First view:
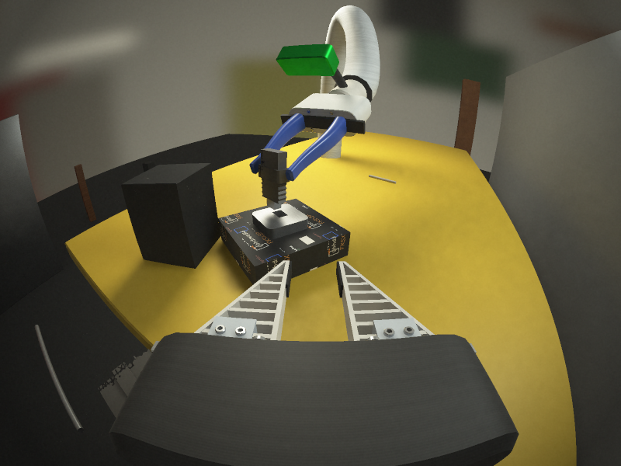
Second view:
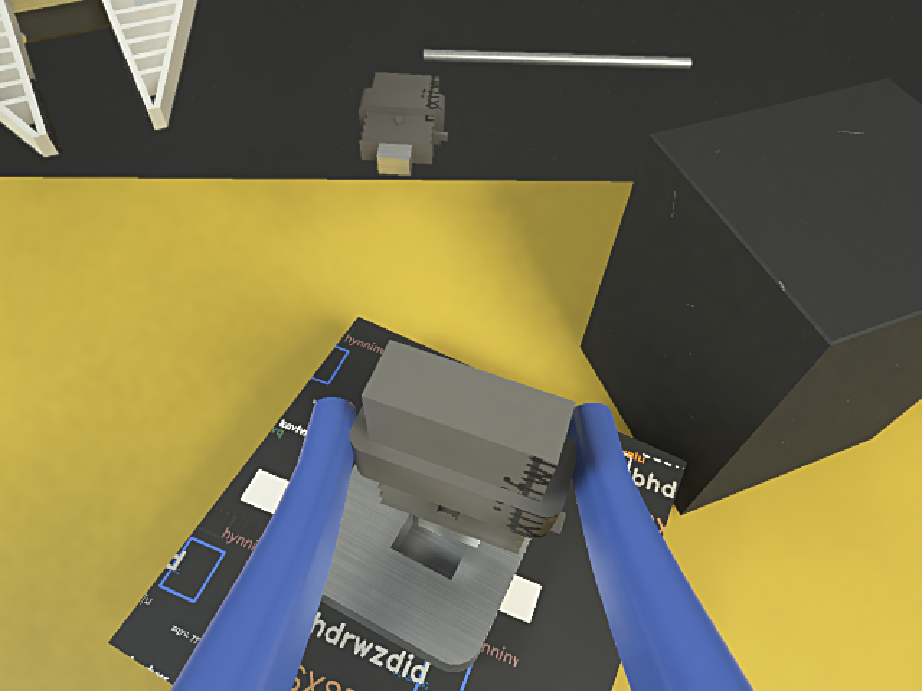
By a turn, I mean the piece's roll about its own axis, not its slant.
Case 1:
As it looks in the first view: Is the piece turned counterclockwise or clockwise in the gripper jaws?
Clockwise
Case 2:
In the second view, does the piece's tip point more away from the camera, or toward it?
Away
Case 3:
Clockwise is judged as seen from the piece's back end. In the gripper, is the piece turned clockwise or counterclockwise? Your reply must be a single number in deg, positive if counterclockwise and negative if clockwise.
-19
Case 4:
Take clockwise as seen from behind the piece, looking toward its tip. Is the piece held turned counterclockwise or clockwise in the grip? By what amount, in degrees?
Clockwise, 19°
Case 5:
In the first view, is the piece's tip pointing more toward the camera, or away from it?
Away
